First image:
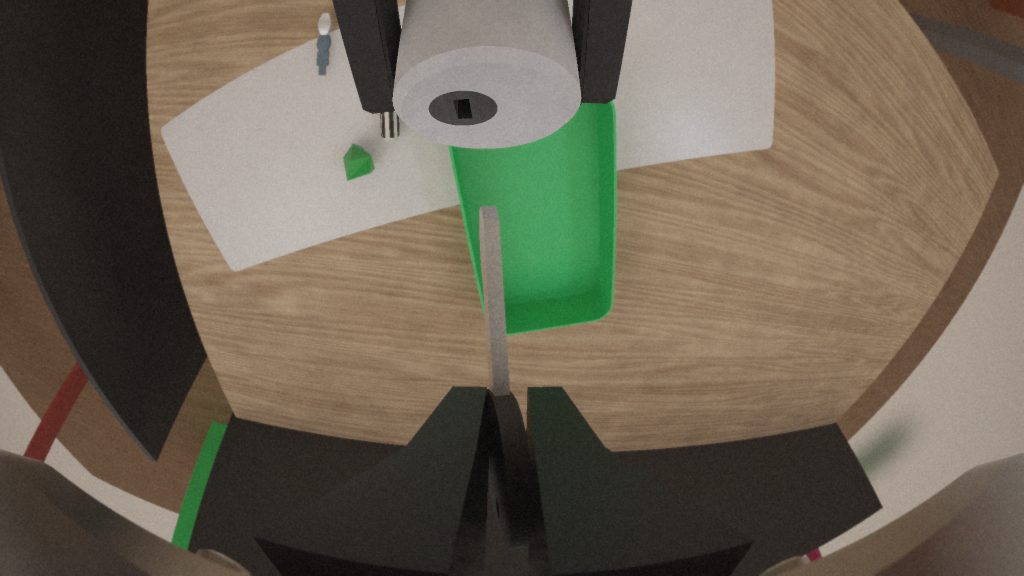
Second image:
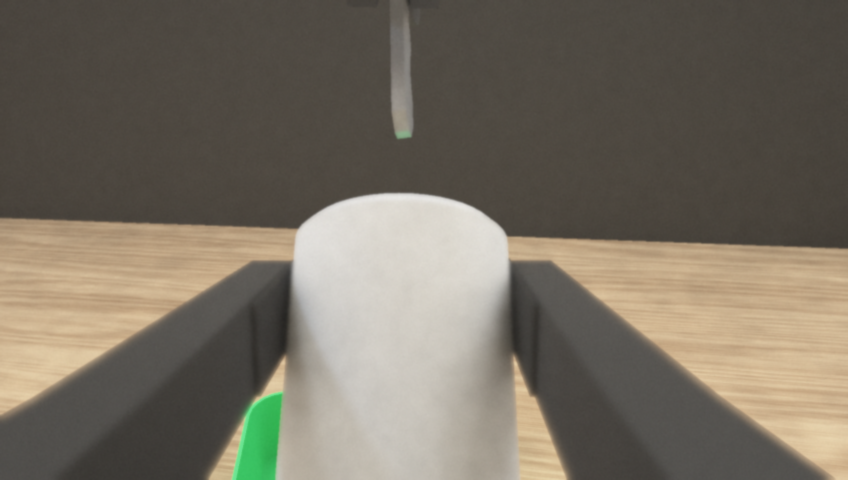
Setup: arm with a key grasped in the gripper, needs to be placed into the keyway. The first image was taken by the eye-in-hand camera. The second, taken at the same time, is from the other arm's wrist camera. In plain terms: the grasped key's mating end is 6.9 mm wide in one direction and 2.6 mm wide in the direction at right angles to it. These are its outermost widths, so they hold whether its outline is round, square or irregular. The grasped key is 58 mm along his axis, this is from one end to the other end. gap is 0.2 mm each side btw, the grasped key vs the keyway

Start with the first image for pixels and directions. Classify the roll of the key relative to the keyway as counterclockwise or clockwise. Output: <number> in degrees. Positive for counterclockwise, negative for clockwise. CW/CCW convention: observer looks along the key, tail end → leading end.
-11
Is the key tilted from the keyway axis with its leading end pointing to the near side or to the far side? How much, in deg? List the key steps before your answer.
If it were straight, the key would be seen about 73° from end-on
It's seen about 73° from end-on
Its tail end leans 73 - 73 = 0°
Final answer: 0 degrees
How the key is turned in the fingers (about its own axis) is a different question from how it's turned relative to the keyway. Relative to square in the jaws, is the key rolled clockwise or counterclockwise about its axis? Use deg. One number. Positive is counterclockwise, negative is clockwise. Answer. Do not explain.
-11
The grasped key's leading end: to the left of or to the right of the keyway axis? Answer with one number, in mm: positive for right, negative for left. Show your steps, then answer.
Leading end at [487, 208], keyway at [463, 109]
Gap along the axis ≈ 19.8 mm
Pushed straight in, it lands at [486, 109]
Its miss has a component of 23.3 px right
Scale that way ≈ 5.35 px/mm
Offset = 23.3 / 5.35 = 4.4 mm
Final answer: +4.4
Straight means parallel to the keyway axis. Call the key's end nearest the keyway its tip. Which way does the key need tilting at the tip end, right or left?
Right
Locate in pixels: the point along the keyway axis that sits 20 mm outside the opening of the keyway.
[462, 209]
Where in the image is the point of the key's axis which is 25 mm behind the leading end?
[496, 355]
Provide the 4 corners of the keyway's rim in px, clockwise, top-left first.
[452, 99], [468, 98], [472, 118], [457, 119]
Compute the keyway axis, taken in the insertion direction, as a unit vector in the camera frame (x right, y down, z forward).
[-0.03, -1.00, 0.09]
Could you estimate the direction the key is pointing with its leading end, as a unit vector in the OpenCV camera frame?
[-0.06, -0.99, 0.08]
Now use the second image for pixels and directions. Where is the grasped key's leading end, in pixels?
[403, 134]
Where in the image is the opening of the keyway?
[427, 231]
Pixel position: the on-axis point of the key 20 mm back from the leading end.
[401, 47]
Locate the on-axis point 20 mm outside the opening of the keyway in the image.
[426, 132]
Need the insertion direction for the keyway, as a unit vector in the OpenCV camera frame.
[0.00, 0.92, -0.40]
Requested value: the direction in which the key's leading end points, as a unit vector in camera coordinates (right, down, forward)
[0.03, 0.92, -0.40]
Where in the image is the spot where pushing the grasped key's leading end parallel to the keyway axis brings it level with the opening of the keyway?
[401, 232]
